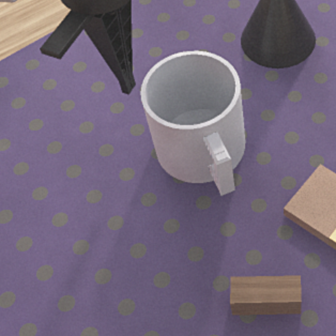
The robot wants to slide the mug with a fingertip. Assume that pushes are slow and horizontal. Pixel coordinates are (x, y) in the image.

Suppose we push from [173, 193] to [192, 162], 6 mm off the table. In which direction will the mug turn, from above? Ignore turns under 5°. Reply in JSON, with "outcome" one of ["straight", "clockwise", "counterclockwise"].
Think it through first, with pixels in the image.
In the image, it goes mostly up.
The center of mass is at [199, 127]. Projected to the push's height, it's at [202, 145].
The push's line passes through the center of mass.
Pushing up, through the center of mass, slides it with almost no turn.
Answer: {"outcome": "straight"}
